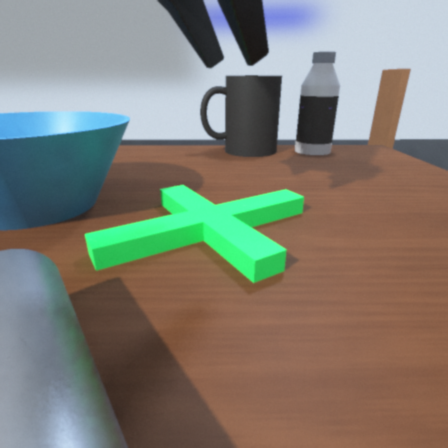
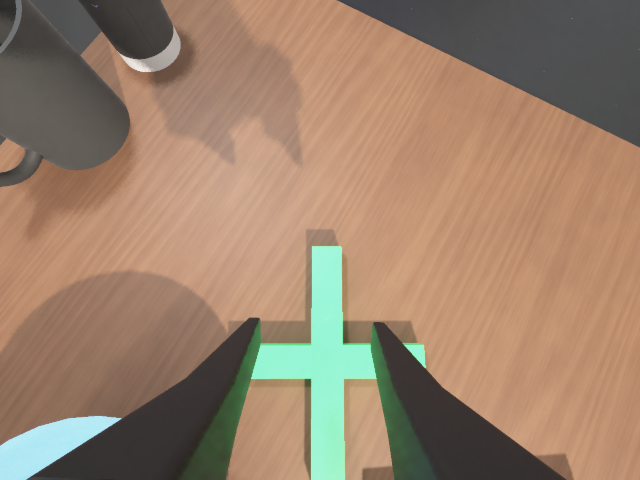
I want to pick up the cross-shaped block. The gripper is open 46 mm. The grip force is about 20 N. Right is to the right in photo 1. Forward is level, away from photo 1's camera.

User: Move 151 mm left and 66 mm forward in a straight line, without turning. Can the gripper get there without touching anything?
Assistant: Yes.
